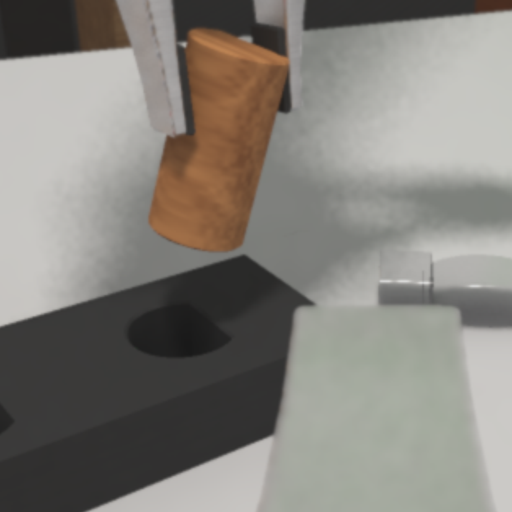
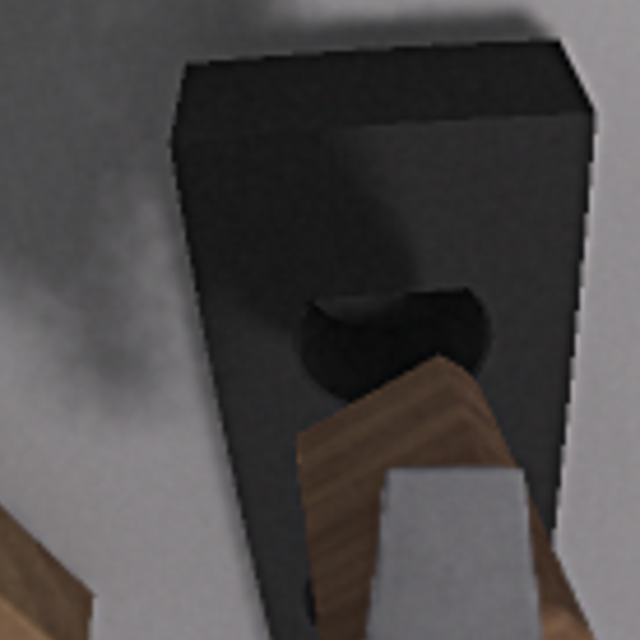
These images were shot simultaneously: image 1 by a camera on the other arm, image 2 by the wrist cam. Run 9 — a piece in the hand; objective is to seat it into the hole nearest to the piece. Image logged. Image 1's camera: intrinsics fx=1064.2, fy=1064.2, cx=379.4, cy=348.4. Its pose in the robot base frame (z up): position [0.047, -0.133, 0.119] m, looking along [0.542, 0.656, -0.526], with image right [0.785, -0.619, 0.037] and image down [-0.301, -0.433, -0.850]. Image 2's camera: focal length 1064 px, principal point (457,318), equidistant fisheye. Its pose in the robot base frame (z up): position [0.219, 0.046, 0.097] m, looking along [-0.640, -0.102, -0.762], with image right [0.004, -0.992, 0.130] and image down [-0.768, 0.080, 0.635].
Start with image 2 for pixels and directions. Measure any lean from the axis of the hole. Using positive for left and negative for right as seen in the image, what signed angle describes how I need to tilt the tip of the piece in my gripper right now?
-4.6°
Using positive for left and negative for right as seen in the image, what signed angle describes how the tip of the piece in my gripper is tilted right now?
4.6°
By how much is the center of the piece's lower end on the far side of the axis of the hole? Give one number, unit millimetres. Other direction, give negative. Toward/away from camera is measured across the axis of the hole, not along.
-6
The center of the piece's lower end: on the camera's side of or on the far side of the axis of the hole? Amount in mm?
camera's side, 6 mm
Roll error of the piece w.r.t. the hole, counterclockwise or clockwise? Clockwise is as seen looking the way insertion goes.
counterclockwise
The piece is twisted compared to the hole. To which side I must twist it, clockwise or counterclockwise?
Clockwise
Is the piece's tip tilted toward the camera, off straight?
No.
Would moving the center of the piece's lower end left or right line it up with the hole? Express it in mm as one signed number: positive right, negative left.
1
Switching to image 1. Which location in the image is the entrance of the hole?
(181,328)
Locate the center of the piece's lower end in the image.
(195,232)
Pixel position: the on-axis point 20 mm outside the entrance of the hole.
(175,242)
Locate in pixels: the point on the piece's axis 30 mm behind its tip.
(229,90)
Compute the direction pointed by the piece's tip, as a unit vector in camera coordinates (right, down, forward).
[-0.29, 0.87, 0.40]
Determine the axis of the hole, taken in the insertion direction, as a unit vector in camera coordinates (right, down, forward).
[-0.04, 0.85, 0.53]
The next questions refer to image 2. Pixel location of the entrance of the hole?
(393,344)
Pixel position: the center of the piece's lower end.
(393,435)
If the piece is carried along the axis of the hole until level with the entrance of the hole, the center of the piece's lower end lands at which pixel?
(378,308)
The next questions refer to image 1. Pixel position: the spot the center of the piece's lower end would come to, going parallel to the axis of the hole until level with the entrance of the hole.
(200,317)
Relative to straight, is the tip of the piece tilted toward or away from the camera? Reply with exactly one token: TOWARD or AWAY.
TOWARD
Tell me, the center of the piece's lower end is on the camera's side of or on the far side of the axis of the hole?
far side
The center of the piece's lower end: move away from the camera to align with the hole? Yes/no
no
